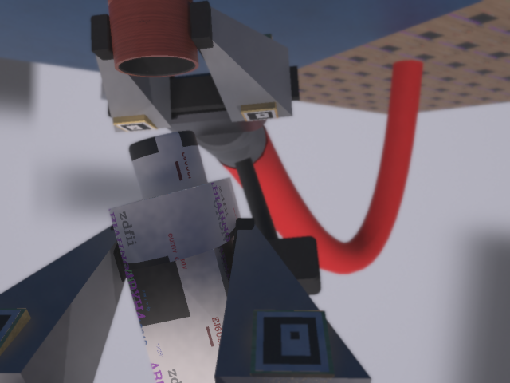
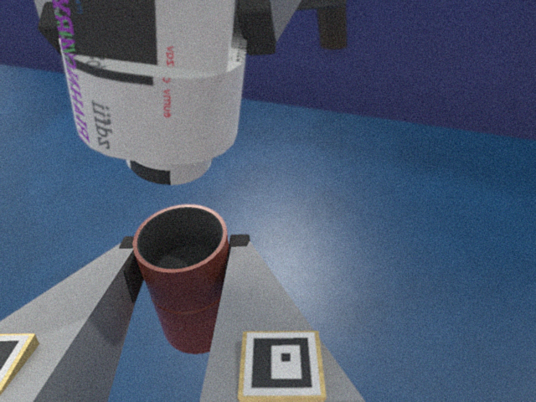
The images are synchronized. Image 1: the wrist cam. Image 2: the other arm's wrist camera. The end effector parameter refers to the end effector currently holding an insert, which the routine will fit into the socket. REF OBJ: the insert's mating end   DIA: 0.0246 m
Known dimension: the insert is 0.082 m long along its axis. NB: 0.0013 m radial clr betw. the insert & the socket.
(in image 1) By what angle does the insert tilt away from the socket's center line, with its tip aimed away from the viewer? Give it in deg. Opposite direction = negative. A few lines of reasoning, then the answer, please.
If it were straight, the insert would be seen about 85° from end-on
It's seen about 83° from end-on
Its tail end leans 85 - 83 = 2° toward the viewer, so its tip points away from the viewer
=> 2
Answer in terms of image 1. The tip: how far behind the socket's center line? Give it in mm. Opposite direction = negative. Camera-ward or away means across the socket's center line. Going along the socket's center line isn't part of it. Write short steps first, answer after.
Image 1: tip at (161,139), socket at (157,67)
Image 2: tip at (170,159), socket at (180,235)
Let g be the gap along the axis, d the offset away from image 1's camera, and s the offset to the right in image 1
s ≈ -1.1 mm
In image 1 it looks 24.9 mm out along the axis: 0.97 g + 0.25 d = 24.9
In image 2 it looks 22.6 mm out along the axis: 0.71 g - 0.55 d - 0.44 s = 22.6
Solving: g = 27.0 mm, d = -5.3 mm
=> -5.3
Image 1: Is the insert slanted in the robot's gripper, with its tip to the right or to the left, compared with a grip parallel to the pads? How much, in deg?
left, 14°
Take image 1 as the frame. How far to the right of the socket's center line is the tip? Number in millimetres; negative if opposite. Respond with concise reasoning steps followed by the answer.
Tip at (161,139), socket at (157,67)
Gap along the axis ≈ 27.1 mm
Pushed straight in, it lands at (154,63)
Its miss has a component of 3.0 px to the left
Scale that way ≈ 2.8 px/mm
Offset = 3.0 / 2.8 = 1.1 mm
=> -1.1
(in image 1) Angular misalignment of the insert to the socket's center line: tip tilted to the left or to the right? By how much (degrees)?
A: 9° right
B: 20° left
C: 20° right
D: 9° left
D
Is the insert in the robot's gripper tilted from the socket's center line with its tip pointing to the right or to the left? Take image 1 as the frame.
left
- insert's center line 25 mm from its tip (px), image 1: (179,205)
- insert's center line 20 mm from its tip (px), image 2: (168,97)
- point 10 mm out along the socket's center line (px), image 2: (174,213)
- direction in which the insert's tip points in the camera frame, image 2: [-0.14, 0.73, 0.67]
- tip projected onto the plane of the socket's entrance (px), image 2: (185,224)
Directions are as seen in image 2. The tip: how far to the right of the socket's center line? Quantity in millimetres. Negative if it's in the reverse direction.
2.3
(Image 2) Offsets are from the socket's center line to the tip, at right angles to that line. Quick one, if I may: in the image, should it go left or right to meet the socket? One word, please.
left
